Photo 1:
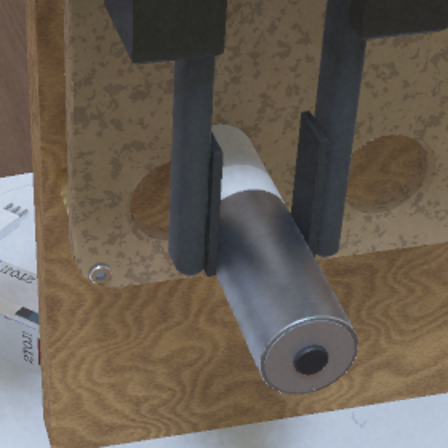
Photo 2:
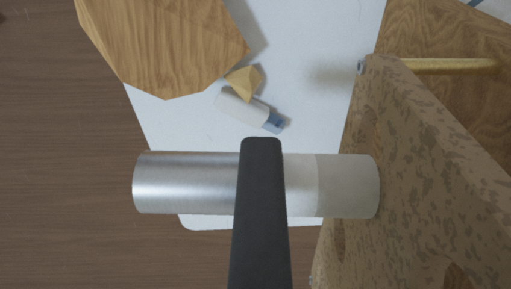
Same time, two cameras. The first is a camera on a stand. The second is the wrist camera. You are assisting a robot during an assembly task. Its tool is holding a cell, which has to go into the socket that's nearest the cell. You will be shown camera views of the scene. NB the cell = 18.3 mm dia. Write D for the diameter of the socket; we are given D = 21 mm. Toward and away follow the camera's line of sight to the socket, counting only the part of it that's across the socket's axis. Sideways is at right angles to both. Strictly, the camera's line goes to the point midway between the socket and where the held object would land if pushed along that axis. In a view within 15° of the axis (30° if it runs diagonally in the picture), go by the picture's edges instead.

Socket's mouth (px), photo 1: [178, 204]
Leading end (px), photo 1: [211, 160]
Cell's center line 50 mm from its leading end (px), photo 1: [283, 304]
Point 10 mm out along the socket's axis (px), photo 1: [190, 230]
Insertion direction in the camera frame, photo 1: [-0.21, -0.59, 0.78]
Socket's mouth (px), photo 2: [364, 143]
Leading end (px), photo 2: [368, 186]
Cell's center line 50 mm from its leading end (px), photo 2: [195, 182]
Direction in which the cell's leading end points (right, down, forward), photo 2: [1.00, 0.02, -0.02]
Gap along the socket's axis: 0.3 mm
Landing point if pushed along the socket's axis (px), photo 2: [369, 186]
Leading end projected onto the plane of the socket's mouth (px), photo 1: [211, 159]

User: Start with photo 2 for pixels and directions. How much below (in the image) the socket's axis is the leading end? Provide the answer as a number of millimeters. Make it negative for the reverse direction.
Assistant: 12.5

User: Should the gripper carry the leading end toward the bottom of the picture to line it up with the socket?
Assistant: No

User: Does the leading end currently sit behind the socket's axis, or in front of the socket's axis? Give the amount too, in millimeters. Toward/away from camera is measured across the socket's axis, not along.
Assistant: In front, 3.1 mm

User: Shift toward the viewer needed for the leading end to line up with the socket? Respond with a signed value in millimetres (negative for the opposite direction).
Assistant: -3.1

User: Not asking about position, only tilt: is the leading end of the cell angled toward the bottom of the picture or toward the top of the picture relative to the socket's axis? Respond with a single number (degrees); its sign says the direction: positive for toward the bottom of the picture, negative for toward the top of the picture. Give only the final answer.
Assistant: 0.8

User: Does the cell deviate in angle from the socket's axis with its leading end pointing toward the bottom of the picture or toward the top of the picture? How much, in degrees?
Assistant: Down, 0.8°

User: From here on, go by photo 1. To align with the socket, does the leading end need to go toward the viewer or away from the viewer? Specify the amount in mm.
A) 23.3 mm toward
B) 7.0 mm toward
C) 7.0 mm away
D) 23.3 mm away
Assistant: C
